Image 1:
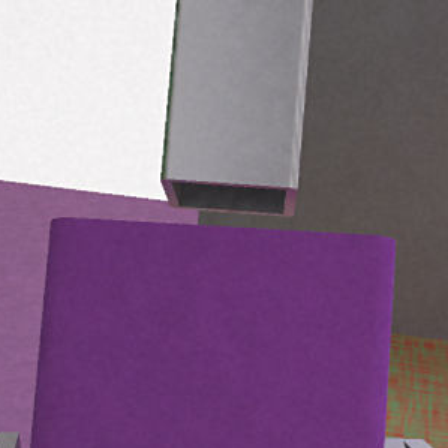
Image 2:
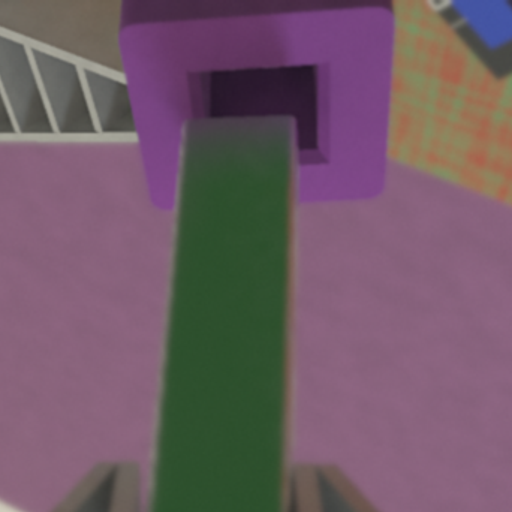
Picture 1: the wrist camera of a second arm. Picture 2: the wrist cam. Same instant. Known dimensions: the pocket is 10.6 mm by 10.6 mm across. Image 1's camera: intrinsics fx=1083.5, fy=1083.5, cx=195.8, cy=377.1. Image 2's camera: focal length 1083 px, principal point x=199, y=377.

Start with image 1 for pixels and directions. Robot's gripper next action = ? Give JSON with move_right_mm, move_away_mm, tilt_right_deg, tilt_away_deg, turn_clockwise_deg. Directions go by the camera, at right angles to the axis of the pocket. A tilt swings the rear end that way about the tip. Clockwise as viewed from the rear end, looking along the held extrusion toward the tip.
{"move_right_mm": 0.1, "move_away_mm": 1.8, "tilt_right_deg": -1, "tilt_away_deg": 3, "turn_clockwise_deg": 0}
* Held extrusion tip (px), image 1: x=230, y=198
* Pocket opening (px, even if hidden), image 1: x=226, y=263
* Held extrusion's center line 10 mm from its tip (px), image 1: x=240, y=70
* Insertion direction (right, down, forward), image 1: [-0.07, 0.99, -0.10]
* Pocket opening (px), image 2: x=261, y=119
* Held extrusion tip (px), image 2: x=242, y=157
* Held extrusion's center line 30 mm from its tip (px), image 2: x=226, y=449
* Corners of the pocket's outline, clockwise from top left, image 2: x=198, y=79, x=318, y=71, x=319, y=156, x=209, y=163
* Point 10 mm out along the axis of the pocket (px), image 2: x=263, y=200
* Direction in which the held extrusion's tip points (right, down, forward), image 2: [0.06, -0.85, 0.52]
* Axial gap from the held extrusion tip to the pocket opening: 0.005 m
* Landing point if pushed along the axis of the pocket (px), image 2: x=242, y=120
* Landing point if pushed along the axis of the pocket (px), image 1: x=225, y=258
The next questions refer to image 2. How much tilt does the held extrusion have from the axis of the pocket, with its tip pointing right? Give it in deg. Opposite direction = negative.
3
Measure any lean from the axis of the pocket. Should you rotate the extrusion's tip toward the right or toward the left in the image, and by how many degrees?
Toward the left, 3°
